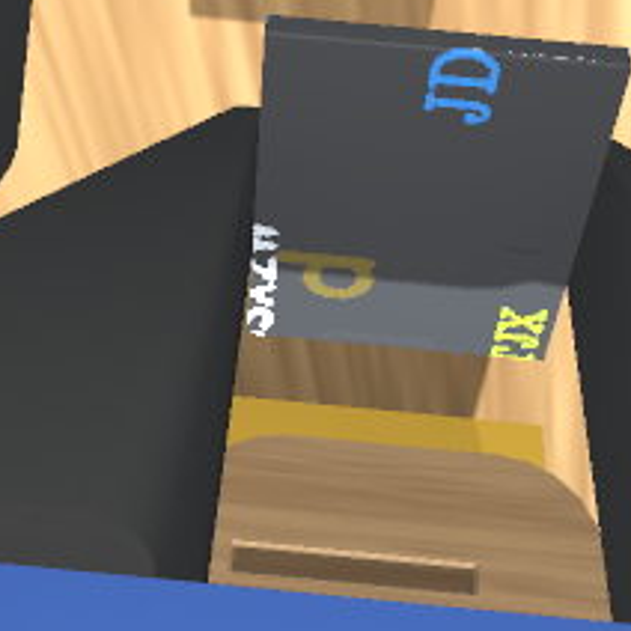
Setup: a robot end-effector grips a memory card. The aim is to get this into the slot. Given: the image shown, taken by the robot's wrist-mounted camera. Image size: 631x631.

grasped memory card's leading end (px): (395, 338)
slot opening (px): (354, 567)
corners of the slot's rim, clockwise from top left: (234, 544), (474, 567), (475, 591), (232, 568)
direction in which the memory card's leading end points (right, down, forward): [-0.06, 0.74, 0.67]
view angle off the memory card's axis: 38 deg
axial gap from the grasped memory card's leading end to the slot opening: 38.2 mm
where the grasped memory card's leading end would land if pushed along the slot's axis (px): (354, 567)
